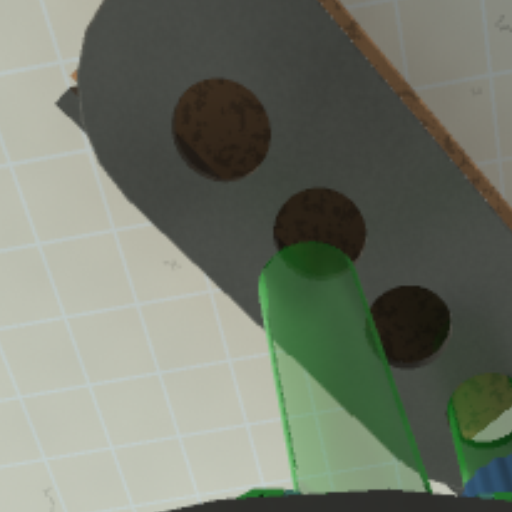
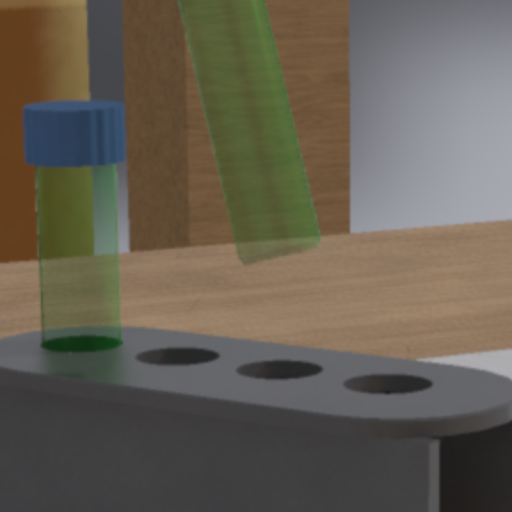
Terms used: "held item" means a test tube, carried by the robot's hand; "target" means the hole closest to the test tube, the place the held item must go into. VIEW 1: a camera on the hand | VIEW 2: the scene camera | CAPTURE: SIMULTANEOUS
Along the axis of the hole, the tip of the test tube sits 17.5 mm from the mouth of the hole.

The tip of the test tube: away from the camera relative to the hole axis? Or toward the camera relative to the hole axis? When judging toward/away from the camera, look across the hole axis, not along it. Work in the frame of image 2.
away
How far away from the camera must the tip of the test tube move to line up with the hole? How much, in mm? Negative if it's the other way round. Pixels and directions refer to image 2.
-2.3
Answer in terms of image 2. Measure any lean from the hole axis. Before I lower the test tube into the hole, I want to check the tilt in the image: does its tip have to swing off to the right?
No
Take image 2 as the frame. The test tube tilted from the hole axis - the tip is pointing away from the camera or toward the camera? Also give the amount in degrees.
11° toward
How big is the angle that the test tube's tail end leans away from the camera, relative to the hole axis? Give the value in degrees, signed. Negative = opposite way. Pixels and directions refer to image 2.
11
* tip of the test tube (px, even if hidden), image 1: (307, 283)
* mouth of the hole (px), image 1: (320, 235)
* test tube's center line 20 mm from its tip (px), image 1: (331, 372)
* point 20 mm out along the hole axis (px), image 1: (315, 273)
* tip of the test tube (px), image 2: (281, 256)
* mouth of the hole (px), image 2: (279, 369)
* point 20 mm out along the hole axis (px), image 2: (277, 242)
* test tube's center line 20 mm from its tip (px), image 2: (251, 129)
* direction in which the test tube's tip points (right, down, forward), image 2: [0.23, 0.97, 0.04]
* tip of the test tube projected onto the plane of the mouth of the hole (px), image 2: (283, 366)
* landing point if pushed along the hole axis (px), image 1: (313, 249)
